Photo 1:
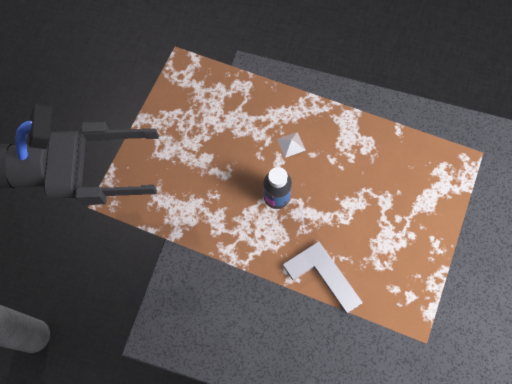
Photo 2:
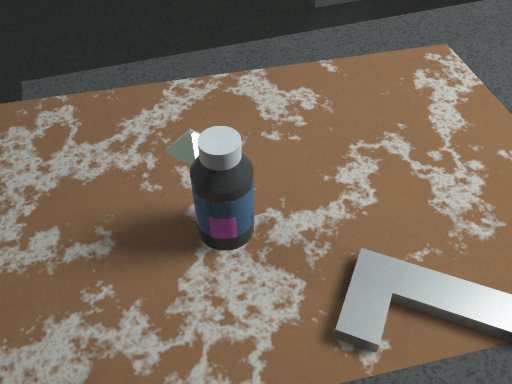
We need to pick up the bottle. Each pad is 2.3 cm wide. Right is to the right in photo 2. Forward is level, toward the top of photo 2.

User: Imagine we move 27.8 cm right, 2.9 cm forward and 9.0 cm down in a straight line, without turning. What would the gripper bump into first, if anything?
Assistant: The table
